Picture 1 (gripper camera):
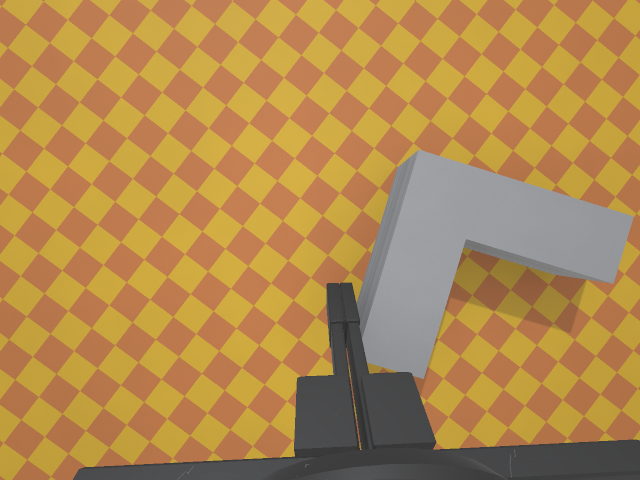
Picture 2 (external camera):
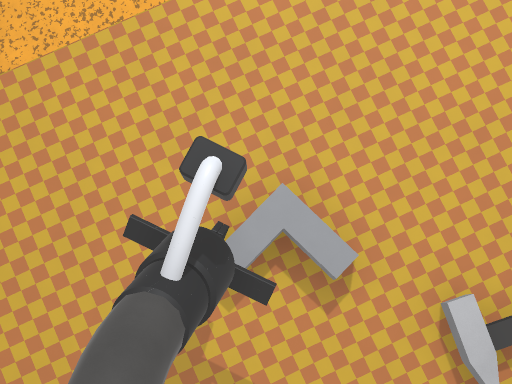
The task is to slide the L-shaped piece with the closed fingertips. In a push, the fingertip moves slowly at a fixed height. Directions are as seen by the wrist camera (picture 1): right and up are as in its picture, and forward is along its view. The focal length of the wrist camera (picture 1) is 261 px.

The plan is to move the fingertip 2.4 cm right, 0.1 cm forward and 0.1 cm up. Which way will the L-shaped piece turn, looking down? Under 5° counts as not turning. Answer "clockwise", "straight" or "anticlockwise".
anticlockwise

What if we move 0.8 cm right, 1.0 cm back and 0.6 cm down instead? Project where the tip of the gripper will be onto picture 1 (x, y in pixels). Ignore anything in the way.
[360, 316]
